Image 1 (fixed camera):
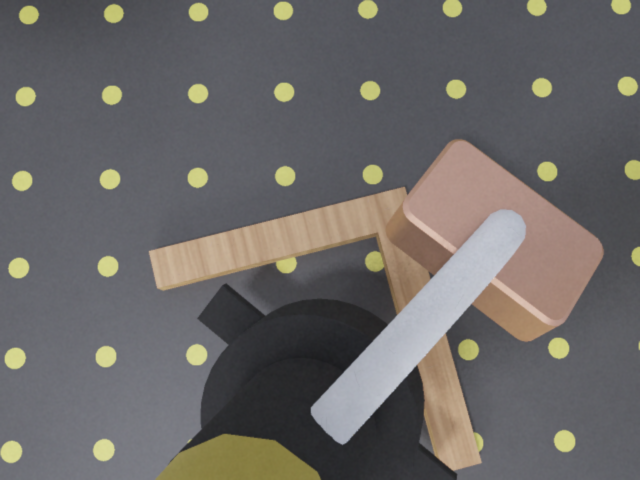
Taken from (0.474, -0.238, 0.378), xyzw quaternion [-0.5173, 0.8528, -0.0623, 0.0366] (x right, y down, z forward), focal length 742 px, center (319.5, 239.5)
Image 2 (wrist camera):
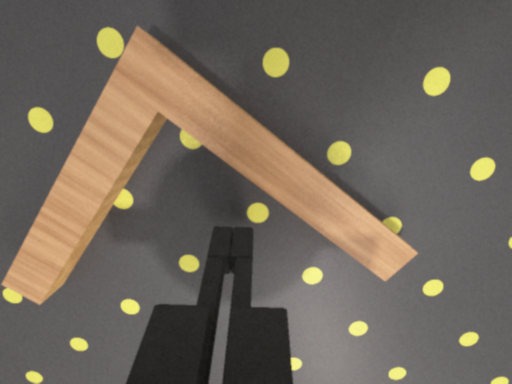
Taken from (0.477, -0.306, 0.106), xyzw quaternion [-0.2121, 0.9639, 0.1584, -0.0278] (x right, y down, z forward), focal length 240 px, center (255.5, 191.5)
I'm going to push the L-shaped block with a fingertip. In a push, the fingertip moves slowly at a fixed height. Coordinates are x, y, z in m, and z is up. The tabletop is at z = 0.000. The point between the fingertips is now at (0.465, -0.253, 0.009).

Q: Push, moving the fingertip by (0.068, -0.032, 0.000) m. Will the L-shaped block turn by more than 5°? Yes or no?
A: No
